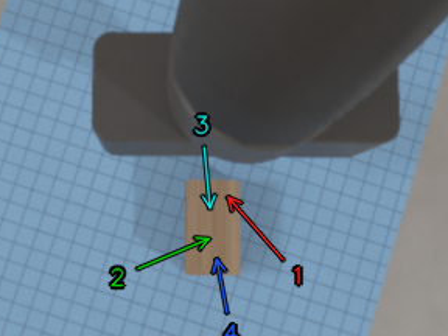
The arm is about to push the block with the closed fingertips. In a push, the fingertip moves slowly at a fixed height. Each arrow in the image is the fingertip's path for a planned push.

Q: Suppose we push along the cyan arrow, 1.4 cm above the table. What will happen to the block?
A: It slides along with almost no turn.
